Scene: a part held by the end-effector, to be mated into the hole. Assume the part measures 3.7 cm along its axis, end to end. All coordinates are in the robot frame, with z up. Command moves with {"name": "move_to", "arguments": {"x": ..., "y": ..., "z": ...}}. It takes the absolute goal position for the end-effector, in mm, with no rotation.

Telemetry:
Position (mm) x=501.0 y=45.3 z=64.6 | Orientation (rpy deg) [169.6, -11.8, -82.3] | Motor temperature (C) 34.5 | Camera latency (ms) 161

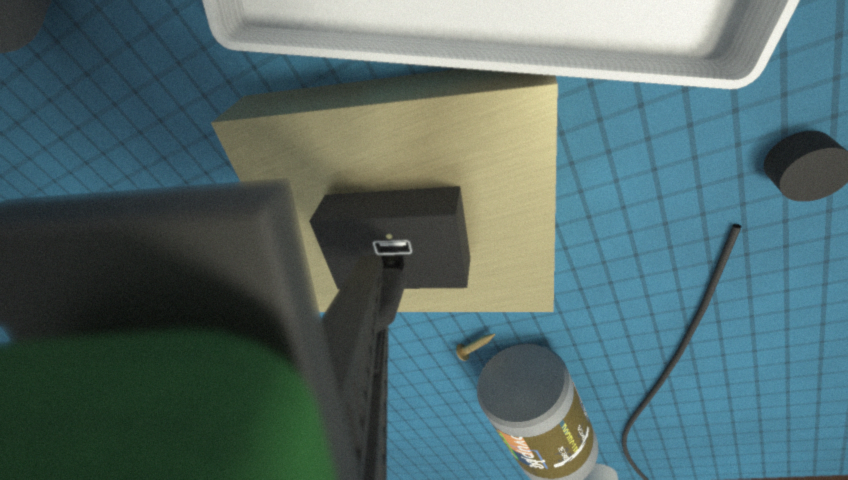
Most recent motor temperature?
34.5 C
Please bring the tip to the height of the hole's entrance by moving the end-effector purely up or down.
{"name": "move_to", "arguments": {"x": 501.0, "y": 45.3, "z": 58.4}}
